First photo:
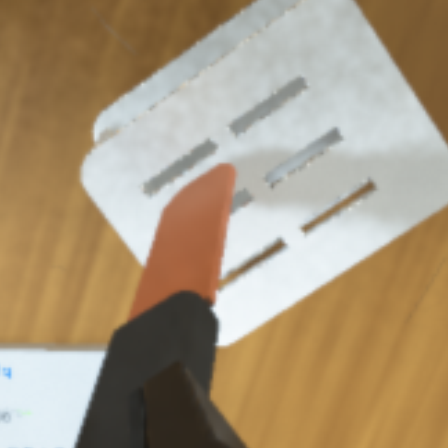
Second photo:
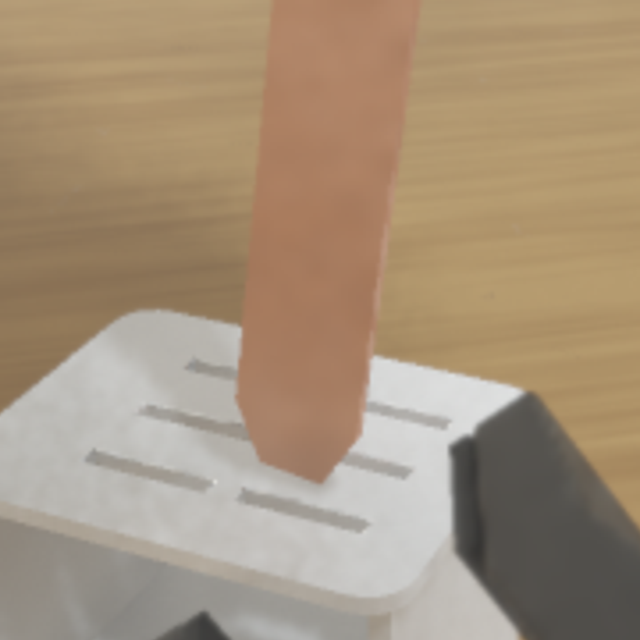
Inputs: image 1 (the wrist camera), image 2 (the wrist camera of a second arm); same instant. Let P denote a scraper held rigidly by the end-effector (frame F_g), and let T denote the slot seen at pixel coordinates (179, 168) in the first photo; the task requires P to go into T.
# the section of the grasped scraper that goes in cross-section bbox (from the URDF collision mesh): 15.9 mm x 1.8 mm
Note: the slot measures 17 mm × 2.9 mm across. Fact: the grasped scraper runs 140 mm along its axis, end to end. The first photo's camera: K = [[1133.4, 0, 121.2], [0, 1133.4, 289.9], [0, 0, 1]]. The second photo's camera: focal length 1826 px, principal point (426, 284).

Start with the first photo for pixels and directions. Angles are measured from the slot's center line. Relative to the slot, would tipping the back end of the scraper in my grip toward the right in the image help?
Yes
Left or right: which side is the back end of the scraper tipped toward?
Left
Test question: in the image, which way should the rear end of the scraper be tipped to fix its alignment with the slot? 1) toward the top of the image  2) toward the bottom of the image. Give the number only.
1
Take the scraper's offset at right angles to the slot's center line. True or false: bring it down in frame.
False
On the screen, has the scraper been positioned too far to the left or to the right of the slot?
It has been positioned too far to the right.
